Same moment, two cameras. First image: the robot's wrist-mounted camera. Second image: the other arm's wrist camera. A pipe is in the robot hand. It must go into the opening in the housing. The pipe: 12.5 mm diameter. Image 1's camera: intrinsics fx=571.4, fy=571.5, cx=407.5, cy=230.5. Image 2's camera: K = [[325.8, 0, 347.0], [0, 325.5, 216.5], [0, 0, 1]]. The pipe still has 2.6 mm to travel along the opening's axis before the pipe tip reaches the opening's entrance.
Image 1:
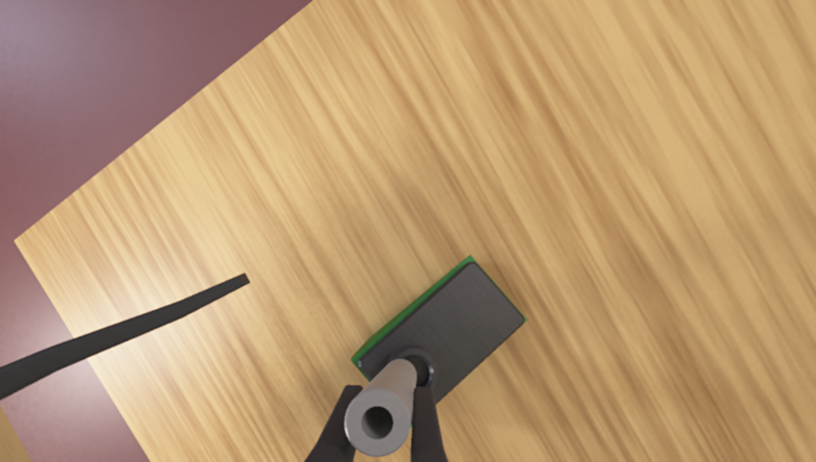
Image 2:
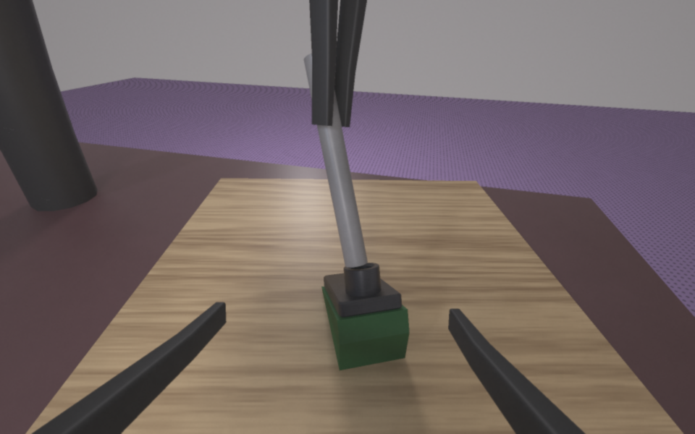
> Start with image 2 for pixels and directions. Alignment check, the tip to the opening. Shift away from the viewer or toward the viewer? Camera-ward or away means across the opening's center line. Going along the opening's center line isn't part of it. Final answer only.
Away
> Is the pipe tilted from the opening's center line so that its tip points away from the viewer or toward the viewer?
Away
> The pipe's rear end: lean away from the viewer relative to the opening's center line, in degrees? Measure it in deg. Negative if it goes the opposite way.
-3
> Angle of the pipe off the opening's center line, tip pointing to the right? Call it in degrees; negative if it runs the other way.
6
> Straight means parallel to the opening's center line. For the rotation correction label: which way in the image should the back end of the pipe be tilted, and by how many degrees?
Right, 6°
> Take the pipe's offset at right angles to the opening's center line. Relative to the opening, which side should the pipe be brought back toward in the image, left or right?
Right
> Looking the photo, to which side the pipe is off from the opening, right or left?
Left
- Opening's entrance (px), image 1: (413, 374)
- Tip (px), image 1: (400, 375)
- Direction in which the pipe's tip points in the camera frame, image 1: [0.03, 0.17, 0.99]
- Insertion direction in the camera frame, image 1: [-0.07, 0.10, 0.99]
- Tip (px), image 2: (356, 263)
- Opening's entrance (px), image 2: (361, 266)
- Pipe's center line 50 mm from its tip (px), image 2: (338, 172)
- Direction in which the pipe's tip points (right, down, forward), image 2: [0.19, 0.98, 0.11]
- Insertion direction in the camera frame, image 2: [0.09, 0.99, 0.06]
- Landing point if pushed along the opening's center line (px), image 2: (356, 268)
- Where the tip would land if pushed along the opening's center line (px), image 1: (399, 374)
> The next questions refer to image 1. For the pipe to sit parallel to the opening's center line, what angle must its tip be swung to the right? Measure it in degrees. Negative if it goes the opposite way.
-5
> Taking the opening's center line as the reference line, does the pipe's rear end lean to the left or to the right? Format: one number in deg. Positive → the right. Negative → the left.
-5
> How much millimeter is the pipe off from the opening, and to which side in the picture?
5.3 mm to the left
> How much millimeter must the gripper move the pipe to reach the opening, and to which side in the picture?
5.3 mm to the right
